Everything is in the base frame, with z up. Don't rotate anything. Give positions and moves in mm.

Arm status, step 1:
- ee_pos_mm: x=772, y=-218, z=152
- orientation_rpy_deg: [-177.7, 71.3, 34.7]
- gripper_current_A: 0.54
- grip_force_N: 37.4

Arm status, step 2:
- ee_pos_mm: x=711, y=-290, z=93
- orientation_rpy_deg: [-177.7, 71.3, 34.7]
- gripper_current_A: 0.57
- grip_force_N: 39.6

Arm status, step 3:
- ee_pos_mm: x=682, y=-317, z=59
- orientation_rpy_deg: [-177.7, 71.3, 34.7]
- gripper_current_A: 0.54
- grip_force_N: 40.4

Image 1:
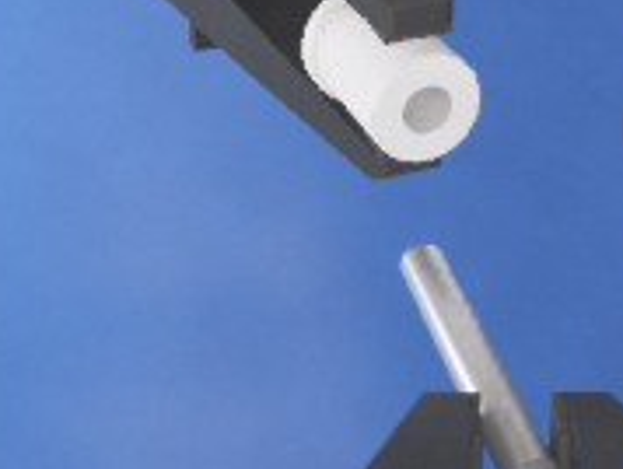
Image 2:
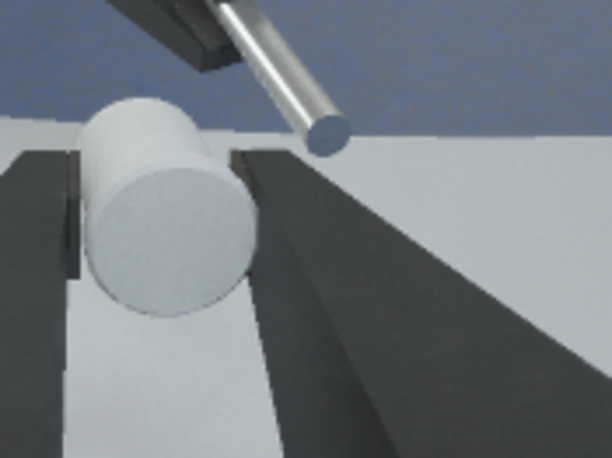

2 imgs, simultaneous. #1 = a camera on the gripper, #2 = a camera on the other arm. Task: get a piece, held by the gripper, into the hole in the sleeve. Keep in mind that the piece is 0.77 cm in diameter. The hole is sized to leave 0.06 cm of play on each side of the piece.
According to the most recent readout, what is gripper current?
0.54 A
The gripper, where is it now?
x=682, y=-317, z=59
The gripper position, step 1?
x=772, y=-218, z=152
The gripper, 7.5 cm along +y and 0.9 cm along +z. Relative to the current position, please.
x=0, y=75, z=9
